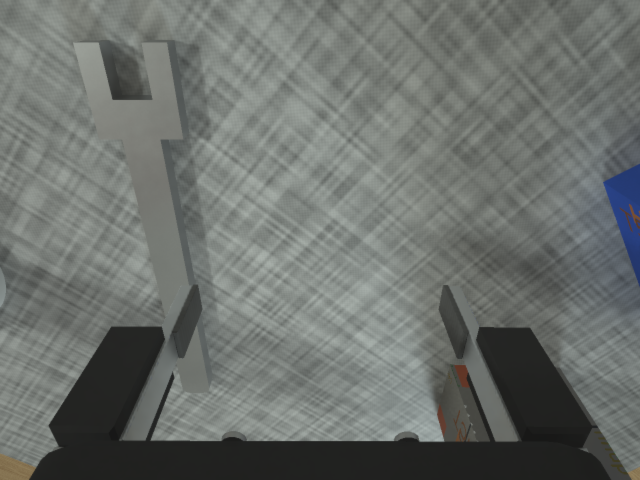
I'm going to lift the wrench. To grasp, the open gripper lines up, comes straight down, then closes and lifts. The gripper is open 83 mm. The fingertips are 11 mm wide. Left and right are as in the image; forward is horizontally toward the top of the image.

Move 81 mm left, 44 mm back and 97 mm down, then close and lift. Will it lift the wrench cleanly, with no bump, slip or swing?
Yes.

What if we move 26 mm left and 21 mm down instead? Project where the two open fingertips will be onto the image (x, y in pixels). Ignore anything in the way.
(148, 262) and (361, 262)

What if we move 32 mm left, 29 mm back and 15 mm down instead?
(141, 329) and (342, 329)

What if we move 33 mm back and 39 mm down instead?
(231, 301) and (409, 301)

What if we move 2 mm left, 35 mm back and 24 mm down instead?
(220, 326) and (410, 326)
